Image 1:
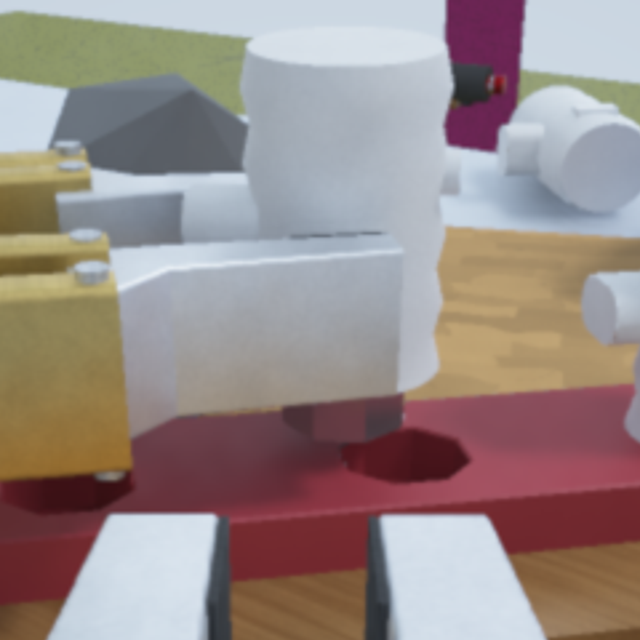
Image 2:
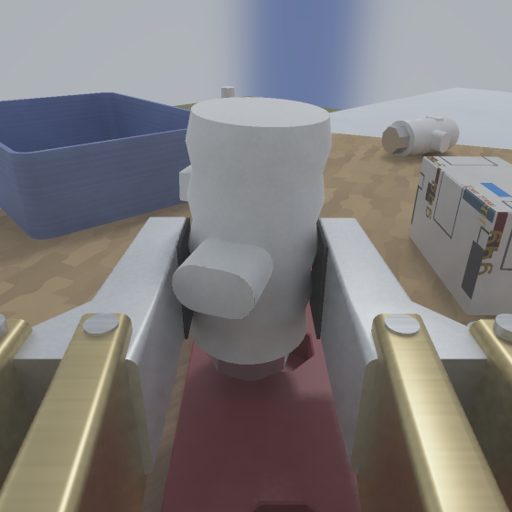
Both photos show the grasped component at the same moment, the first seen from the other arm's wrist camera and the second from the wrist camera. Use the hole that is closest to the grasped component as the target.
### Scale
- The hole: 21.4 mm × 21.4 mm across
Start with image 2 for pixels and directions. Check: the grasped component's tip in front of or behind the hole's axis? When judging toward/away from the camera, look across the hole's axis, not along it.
in front

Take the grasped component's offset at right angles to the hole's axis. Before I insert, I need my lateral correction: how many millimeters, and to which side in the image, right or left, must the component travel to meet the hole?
6.8 mm, right

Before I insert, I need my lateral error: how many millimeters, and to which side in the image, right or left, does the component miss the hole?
6.8 mm, left

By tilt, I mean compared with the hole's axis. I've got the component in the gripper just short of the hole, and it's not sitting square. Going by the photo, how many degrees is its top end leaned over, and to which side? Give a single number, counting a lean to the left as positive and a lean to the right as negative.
-2.6°

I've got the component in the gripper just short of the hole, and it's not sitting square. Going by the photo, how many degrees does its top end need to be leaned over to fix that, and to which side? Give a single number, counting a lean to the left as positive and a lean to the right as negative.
2.6°

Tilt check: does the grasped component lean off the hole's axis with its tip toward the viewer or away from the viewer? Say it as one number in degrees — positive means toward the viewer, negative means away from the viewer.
-1.2
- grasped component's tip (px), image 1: (344, 415)
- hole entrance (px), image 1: (404, 454)
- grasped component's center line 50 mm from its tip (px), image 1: (345, 118)
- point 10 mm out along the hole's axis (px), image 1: (406, 400)
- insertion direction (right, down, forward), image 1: [-0.01, 0.84, 0.55]
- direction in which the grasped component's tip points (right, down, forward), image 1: [0.01, 0.81, 0.59]
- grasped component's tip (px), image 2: (248, 351)
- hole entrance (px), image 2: (273, 344)
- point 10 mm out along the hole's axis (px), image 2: (274, 314)
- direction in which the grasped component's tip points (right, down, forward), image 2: [-0.06, 0.87, 0.48]
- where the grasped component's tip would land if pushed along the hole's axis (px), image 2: (248, 366)
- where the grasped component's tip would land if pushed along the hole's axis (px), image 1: (343, 441)

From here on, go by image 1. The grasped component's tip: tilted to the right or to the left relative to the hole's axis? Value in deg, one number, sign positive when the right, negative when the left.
0.6
